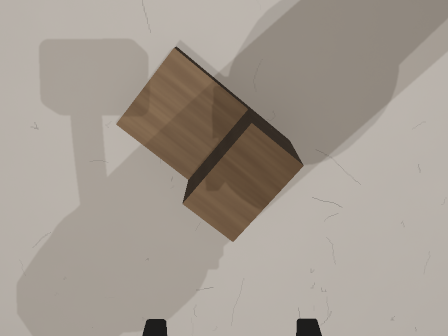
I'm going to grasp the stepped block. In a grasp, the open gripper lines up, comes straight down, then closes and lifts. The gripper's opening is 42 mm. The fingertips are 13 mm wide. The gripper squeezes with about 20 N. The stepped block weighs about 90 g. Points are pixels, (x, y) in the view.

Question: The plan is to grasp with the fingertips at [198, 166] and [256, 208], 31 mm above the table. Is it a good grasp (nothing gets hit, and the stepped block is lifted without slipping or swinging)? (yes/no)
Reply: yes
